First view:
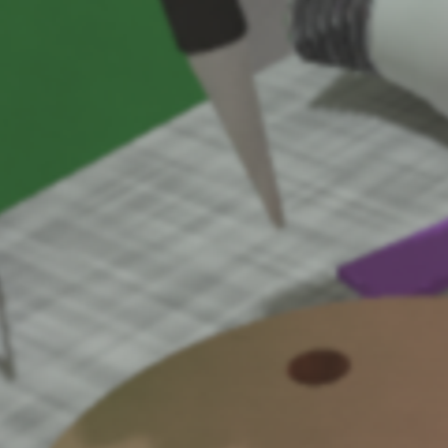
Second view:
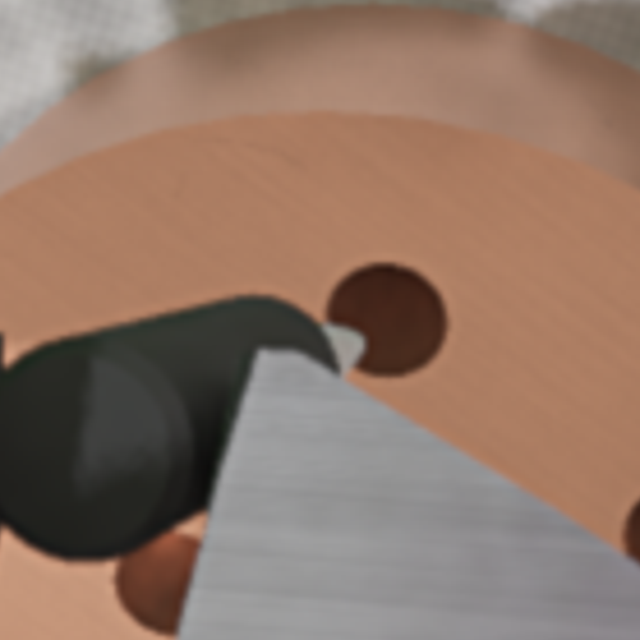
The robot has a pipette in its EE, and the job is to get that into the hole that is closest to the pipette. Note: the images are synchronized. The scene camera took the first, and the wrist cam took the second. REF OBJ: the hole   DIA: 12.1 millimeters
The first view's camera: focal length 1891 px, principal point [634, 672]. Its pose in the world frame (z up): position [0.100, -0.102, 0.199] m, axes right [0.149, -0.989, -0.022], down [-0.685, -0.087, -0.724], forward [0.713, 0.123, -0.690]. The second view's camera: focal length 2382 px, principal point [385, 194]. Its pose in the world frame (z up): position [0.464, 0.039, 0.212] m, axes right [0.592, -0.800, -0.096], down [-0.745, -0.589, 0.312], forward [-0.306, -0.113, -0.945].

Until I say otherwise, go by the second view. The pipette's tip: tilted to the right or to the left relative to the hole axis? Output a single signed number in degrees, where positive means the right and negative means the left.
10

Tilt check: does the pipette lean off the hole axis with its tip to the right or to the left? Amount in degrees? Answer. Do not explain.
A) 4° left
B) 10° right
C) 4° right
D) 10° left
B

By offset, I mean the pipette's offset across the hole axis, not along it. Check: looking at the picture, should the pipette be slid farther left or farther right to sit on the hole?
Farther right

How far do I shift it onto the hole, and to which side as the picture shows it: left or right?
2 mm to the right

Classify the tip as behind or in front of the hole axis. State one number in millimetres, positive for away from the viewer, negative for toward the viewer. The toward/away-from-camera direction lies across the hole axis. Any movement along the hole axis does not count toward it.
-7

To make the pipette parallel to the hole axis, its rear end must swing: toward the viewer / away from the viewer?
Away
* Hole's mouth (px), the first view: [318, 367]
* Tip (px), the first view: [280, 227]
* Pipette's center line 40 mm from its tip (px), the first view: [201, 4]
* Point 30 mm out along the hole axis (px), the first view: [295, 225]
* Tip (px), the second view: [351, 344]
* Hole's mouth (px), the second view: [386, 321]
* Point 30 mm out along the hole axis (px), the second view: [352, 448]
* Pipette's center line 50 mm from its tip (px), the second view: [195, 405]
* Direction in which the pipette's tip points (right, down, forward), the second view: [0.19, -0.02, 0.98]
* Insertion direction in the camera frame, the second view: [0.10, -0.31, 0.95]
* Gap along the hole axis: 26 mm
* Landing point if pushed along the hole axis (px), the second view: [380, 244]
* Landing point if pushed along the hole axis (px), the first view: [301, 347]
